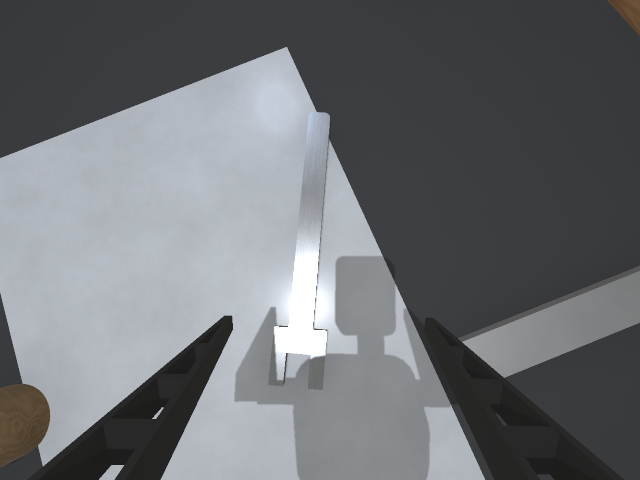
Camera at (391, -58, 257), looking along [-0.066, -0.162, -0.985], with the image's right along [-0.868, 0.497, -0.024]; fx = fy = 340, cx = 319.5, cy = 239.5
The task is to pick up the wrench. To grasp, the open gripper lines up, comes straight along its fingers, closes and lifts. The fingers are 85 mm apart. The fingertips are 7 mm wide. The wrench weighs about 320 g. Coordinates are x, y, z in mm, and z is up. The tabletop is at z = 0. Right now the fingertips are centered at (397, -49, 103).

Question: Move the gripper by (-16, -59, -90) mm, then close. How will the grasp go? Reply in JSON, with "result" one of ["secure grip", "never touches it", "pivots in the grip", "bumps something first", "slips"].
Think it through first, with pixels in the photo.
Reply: Open fingertips: (249, 231) and (365, 232)
Their height above the table: 13 mm
Way in: clear.
Between the pads: nothing. They close 1 mm short of it.
Answer: {"result": "never touches it"}

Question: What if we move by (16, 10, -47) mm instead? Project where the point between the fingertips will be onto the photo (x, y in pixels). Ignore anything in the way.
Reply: (312, 347)

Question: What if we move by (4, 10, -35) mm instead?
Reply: (330, 340)

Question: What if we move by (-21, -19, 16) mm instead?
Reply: (350, 257)

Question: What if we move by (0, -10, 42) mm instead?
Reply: (313, 305)
